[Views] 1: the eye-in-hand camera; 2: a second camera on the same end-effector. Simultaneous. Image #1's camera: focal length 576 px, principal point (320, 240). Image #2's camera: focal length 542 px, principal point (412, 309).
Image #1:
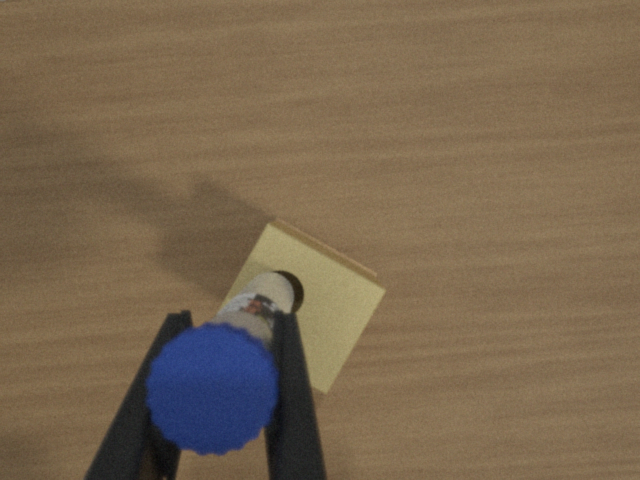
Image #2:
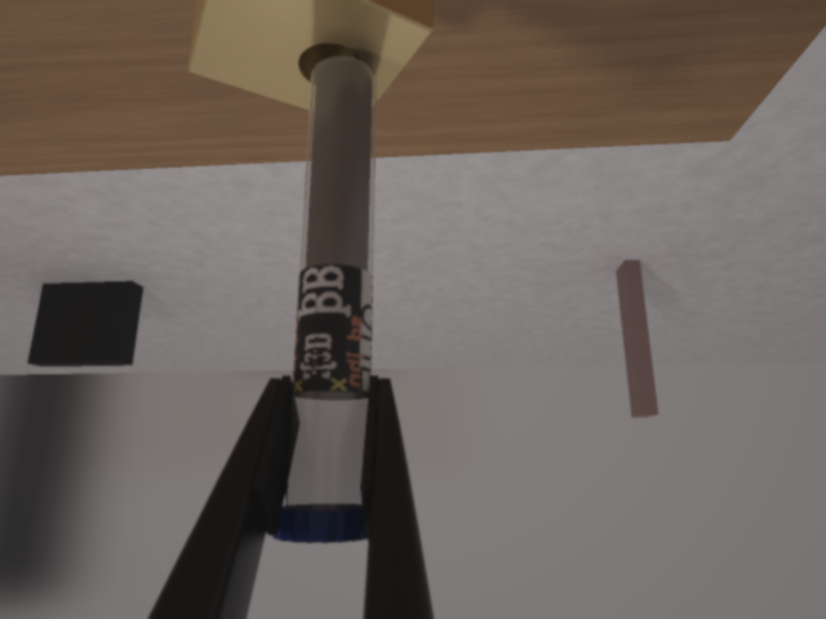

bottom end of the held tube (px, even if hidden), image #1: (270, 295)
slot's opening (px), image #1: (279, 294)
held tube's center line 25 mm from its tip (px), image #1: (263, 305)
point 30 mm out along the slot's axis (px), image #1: (273, 306)
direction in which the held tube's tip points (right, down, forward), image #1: [0.00, -0.04, 1.00]
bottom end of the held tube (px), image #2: (344, 76)
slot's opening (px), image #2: (332, 68)
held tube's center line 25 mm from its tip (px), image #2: (341, 153)
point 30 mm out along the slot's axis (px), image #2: (328, 159)
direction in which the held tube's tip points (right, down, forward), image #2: [0.00, -0.96, 0.27]
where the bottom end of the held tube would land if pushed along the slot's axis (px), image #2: (345, 68)
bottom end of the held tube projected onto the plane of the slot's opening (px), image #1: (270, 294)
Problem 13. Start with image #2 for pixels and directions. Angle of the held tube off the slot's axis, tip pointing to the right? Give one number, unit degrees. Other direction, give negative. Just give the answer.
0
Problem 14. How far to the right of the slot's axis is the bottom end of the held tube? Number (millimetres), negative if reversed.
3.6
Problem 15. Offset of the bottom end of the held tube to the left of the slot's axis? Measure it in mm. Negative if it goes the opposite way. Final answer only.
-3.6
